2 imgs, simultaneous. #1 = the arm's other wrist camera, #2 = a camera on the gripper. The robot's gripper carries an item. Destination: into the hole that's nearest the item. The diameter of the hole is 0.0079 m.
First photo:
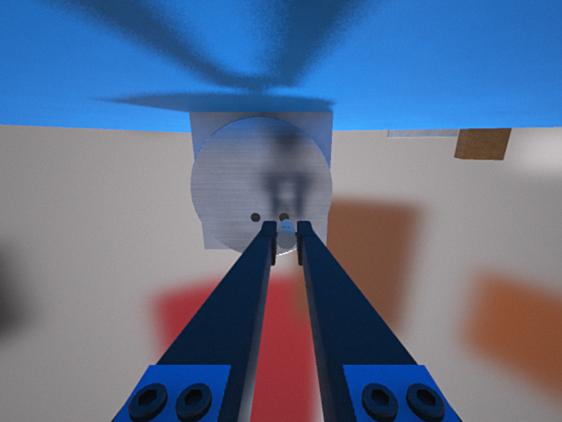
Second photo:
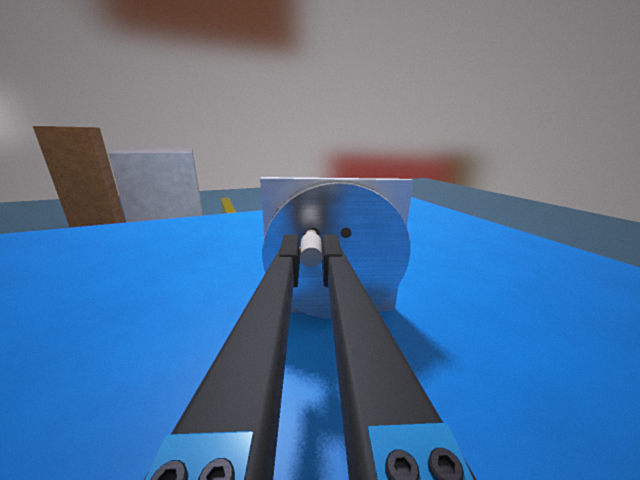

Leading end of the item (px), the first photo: [286, 223]
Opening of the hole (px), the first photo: [283, 217]
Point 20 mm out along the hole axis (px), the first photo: [283, 226]
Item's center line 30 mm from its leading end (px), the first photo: [286, 238]
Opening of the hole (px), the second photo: [314, 232]
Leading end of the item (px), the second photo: [311, 234]
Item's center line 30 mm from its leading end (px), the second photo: [311, 255]
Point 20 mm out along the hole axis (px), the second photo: [314, 243]
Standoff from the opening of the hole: 0.0092 m
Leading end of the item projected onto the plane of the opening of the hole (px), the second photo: [311, 230]
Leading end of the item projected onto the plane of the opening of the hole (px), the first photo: [286, 220]
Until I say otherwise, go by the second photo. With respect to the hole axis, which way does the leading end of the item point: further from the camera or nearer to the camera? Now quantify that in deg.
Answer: Nearer, 2°
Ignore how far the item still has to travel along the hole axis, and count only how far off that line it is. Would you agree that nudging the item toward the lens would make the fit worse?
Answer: Yes
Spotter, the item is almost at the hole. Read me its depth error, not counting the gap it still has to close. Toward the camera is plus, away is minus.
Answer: +2.1 mm
